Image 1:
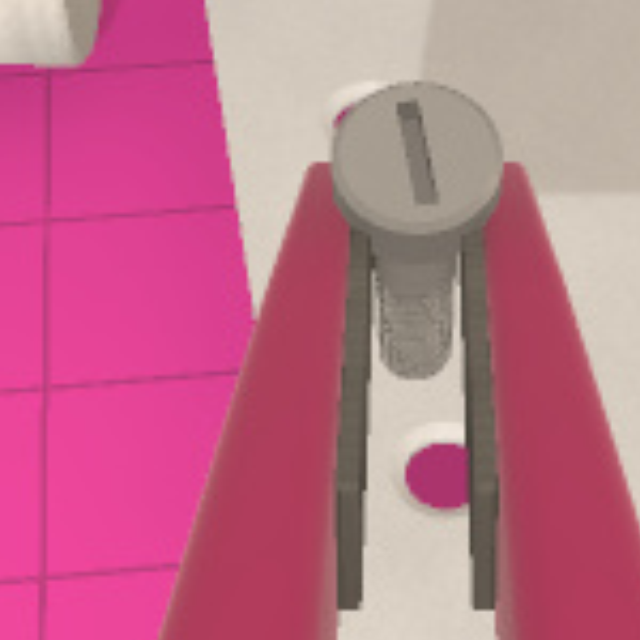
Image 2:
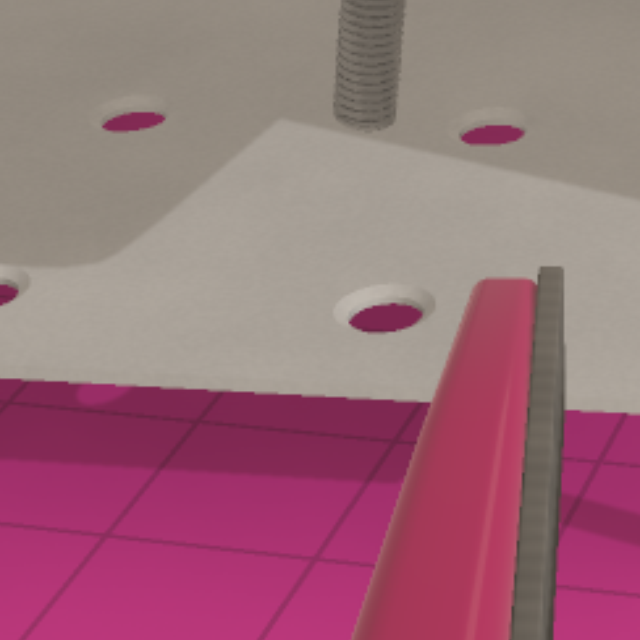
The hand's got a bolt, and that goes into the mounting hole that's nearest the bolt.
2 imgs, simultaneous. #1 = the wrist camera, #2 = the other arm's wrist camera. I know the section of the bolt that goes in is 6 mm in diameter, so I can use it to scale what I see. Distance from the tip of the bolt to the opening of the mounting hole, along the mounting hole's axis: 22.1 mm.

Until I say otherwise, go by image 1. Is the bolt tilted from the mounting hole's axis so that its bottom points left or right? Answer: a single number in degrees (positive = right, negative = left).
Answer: -0.4

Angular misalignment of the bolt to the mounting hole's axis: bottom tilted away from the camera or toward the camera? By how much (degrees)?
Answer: Away, 11.4 degrees

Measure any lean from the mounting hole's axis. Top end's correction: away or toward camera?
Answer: away

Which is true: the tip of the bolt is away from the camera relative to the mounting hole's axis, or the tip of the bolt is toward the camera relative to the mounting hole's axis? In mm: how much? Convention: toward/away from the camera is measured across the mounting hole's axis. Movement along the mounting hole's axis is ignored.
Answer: Toward, 2.0 mm

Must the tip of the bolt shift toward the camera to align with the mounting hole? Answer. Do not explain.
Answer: No
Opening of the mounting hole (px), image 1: (445, 469)
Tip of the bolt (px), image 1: (415, 348)
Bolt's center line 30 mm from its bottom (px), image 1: (416, 171)
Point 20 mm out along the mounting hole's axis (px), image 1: (448, 343)
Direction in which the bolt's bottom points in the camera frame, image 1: [-0.03, 0.41, 0.91]
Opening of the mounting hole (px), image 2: (384, 308)
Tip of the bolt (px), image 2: (364, 116)
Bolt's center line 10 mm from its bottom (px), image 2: (371, 20)
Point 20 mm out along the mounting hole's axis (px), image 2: (361, 123)
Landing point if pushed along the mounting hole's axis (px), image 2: (390, 323)
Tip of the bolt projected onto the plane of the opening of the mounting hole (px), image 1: (415, 487)

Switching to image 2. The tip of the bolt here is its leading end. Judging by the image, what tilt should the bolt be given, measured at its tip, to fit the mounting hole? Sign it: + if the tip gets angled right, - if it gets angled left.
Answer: 10.0°

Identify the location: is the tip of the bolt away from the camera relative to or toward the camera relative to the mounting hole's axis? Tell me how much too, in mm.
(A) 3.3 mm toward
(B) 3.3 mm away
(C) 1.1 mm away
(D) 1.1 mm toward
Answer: A

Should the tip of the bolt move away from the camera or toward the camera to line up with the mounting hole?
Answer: Away
